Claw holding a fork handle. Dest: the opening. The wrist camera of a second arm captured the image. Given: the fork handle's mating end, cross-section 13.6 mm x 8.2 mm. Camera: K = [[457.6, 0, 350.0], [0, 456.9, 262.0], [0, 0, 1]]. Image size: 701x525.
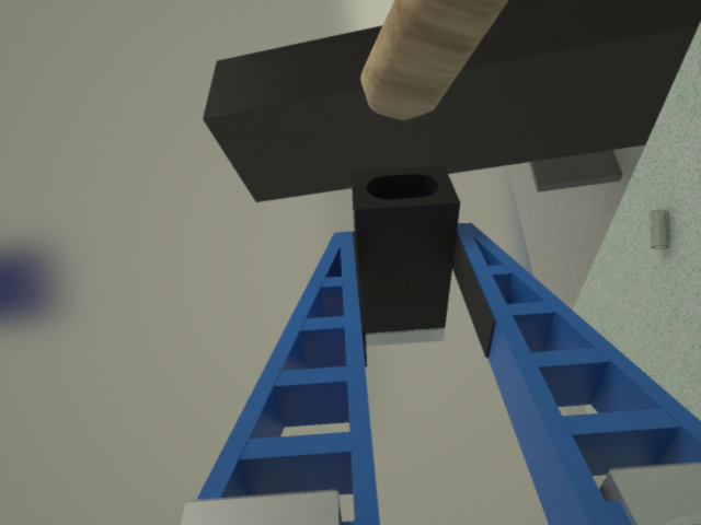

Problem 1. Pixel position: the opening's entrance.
(402, 186)
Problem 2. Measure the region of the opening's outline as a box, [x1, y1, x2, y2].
[366, 174, 438, 199]
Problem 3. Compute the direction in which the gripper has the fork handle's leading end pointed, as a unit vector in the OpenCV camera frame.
[-0.32, 0.41, 0.85]
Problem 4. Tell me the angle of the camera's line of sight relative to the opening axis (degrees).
59
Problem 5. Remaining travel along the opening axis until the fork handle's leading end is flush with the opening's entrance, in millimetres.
18.6 mm
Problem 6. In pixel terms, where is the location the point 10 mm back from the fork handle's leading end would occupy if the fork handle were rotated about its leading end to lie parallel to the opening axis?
(390, 43)
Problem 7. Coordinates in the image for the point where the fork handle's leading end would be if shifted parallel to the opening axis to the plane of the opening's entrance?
(389, 198)
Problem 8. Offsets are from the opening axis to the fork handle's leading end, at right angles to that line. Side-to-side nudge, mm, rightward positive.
2.5 mm
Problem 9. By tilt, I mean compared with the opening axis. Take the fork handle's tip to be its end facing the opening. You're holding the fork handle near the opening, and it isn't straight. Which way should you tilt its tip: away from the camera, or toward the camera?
toward
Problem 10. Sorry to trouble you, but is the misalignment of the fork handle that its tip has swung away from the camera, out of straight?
Yes
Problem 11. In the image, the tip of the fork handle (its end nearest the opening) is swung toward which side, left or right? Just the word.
left
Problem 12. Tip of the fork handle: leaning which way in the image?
Left
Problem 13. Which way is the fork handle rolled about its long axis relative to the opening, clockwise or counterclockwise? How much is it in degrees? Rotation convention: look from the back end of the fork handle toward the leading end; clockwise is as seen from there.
0 degrees
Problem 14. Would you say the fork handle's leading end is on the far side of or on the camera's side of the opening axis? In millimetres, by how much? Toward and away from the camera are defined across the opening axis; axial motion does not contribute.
4.8 mm to the camera's side
